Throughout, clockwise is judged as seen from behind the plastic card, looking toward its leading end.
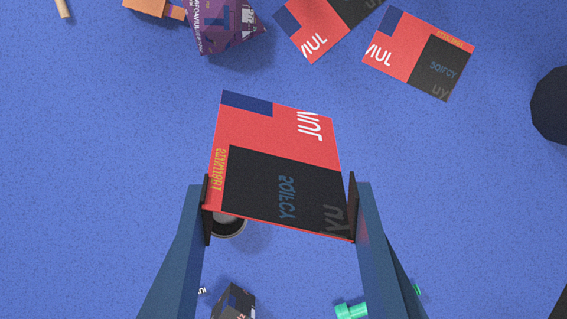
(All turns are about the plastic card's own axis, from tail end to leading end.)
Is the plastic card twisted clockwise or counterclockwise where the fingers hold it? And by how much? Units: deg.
Clockwise, 17.7 deg

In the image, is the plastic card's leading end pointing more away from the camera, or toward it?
Away

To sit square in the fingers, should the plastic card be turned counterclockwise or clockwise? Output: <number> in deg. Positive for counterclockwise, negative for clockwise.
17.7
